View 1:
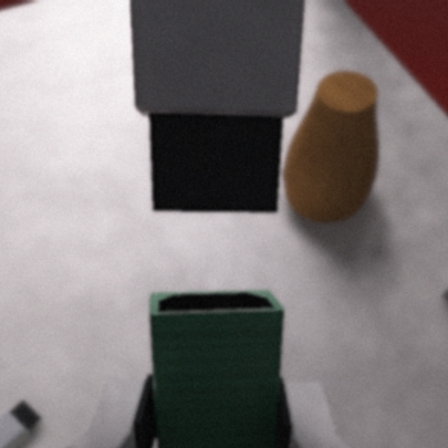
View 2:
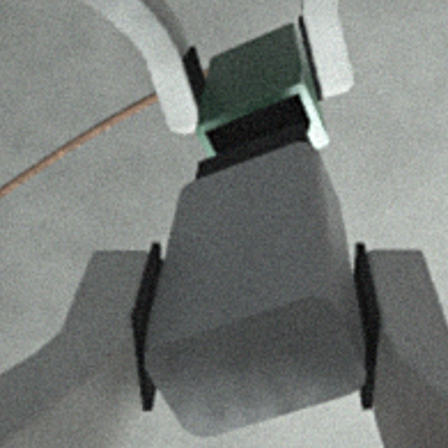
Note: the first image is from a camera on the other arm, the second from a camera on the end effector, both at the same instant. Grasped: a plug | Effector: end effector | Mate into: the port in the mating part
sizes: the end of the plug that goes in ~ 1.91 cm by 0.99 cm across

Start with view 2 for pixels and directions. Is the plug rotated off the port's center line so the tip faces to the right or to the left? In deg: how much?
Right, 1°

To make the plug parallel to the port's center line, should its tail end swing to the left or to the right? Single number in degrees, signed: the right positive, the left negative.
+1

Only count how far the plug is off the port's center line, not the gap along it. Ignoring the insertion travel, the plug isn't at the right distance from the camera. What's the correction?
Move it farther from the camera.

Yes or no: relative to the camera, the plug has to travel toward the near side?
No
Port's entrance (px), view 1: x=214, y=301
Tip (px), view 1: x=213, y=209
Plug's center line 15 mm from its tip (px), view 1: x=214, y=103
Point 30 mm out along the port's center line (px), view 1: x=213, y=107
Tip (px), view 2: x=261, y=166
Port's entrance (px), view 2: x=262, y=136
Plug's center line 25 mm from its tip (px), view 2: x=259, y=240
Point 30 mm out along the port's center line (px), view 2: x=262, y=210
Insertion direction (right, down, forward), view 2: [-0.02, -0.49, 0.87]
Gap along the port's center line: 15.5 mm
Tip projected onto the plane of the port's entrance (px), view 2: x=261, y=131
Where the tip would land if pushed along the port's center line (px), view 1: x=213, y=302

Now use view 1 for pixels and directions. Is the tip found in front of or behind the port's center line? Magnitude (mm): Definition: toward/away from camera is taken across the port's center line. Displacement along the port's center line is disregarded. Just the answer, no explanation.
In front, 0.8 mm

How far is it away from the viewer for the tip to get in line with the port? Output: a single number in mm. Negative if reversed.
+0.8
